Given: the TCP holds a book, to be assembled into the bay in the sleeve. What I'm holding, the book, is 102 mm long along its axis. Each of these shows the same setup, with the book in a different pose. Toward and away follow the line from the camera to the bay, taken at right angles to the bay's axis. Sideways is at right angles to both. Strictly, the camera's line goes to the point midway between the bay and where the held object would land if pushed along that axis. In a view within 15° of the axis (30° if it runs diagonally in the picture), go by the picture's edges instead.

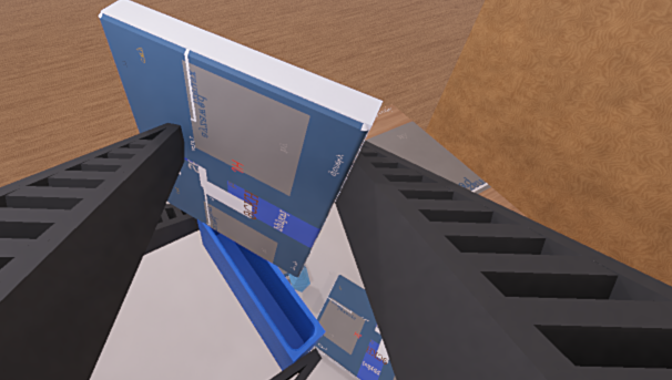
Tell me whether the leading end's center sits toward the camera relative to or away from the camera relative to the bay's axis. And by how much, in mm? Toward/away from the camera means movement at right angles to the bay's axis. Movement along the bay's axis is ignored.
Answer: Away, 10.5 mm
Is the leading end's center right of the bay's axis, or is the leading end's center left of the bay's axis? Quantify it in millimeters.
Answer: Left, 10.9 mm
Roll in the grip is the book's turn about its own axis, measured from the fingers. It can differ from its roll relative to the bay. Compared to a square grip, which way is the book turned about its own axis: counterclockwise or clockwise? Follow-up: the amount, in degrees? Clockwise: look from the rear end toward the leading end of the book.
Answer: Clockwise, 28°
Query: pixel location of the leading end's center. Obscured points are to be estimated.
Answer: x=230, y=227
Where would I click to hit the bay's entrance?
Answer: x=253, y=265

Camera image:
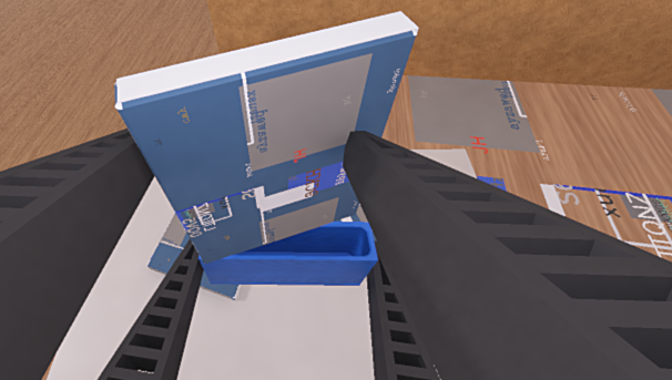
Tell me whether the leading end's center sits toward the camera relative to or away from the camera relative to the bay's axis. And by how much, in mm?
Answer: Away, 1.5 mm
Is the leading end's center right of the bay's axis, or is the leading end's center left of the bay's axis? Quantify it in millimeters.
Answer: Left, 3.8 mm
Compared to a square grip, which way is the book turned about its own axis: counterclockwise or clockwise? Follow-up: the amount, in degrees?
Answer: Counterclockwise, 18°
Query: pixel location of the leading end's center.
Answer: x=279, y=229
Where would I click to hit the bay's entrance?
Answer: x=286, y=239

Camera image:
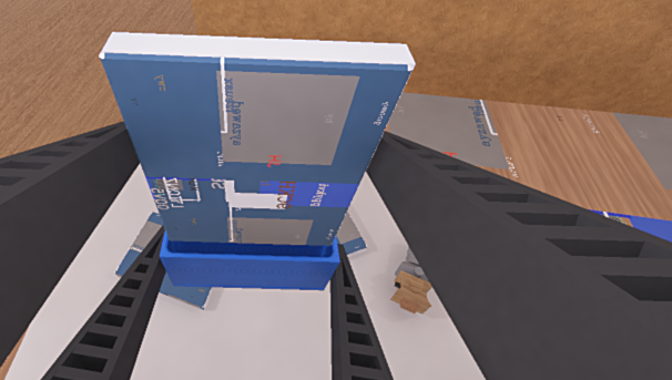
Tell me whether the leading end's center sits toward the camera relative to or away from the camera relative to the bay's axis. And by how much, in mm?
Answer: 0.0 mm
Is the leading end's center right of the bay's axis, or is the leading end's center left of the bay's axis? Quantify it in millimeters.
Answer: 0.0 mm
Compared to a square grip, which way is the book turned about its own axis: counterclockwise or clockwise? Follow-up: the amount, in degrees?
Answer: 0°
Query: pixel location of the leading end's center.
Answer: x=250, y=233
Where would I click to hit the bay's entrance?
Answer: x=250, y=239

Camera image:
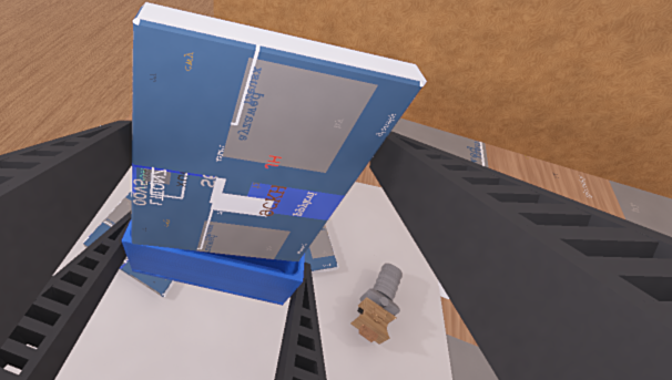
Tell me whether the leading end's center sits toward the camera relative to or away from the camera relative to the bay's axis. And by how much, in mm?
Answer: Toward, 3.1 mm
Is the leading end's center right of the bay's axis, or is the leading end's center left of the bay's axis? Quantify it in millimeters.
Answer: Right, 1.0 mm
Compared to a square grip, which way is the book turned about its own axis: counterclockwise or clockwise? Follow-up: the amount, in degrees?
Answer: Counterclockwise, 2°
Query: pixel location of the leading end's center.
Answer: x=219, y=243
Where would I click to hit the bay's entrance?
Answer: x=217, y=241

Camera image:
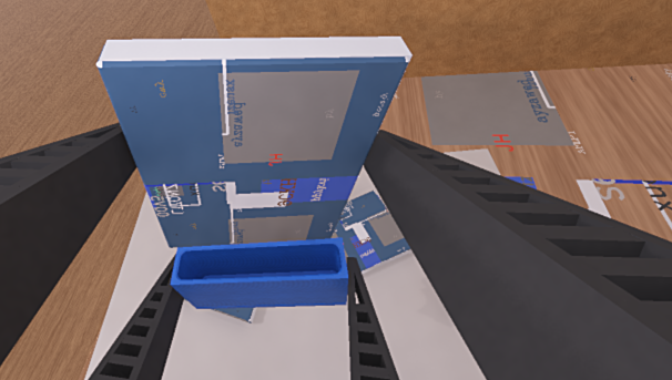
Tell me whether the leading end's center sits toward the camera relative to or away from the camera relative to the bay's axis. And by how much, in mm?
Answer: Away, 7.0 mm
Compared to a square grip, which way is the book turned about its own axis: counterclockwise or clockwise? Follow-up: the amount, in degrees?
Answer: Counterclockwise, 5°
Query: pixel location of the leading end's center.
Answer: x=250, y=233
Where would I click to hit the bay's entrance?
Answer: x=256, y=261

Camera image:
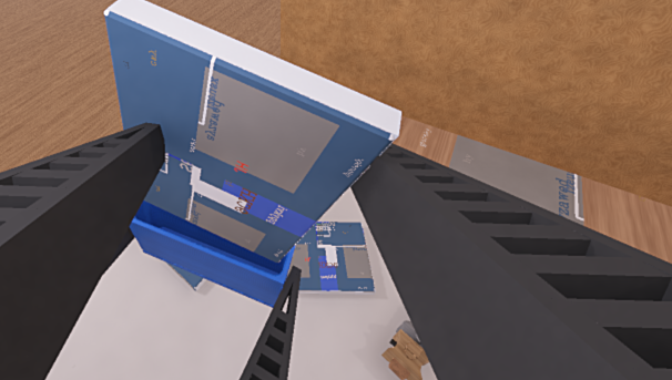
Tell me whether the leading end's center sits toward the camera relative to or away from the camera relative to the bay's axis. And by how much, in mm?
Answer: Away, 1.4 mm
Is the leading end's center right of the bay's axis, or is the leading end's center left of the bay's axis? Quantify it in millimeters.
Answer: Right, 1.1 mm
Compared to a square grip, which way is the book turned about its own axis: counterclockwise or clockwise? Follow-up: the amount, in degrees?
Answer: Clockwise, 20°
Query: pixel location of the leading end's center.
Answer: x=209, y=220
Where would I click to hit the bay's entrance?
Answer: x=208, y=232
